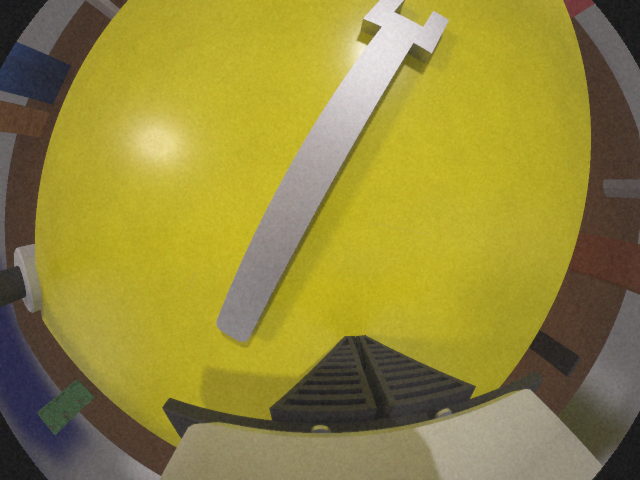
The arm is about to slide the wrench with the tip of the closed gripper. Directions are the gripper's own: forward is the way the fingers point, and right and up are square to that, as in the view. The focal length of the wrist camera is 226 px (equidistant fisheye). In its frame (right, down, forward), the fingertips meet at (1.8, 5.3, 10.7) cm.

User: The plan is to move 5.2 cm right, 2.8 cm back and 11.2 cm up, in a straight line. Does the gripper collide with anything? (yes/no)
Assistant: no
